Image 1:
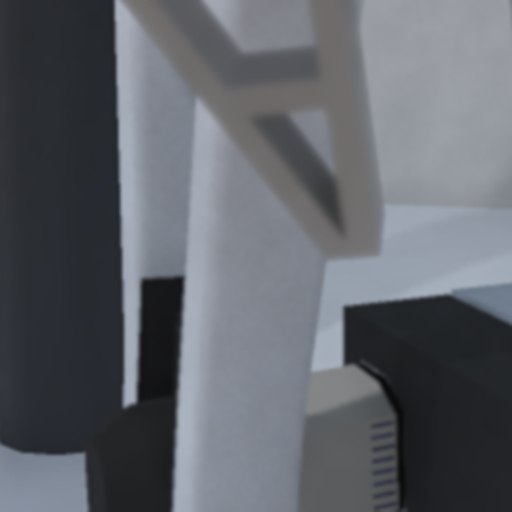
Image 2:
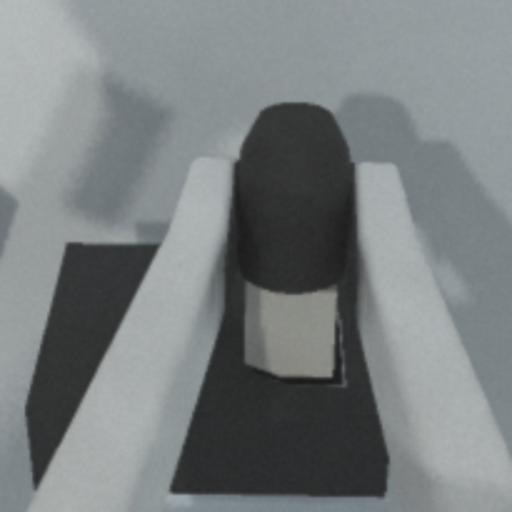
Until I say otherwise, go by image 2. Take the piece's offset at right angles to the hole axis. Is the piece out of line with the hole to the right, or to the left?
left

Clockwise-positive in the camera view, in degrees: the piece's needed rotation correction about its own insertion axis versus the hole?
-2°

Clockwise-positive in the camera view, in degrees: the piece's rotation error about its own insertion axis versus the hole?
2°

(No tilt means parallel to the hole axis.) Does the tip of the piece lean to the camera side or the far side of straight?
It leans to the camera side, by 2°.

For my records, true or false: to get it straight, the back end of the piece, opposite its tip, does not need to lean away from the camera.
True

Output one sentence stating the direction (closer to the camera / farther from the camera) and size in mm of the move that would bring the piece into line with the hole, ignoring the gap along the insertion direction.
Move it 1 mm farther from the camera.

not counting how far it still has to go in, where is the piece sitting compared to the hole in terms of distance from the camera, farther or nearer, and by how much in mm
nearer, 1 mm

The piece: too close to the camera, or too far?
Too close
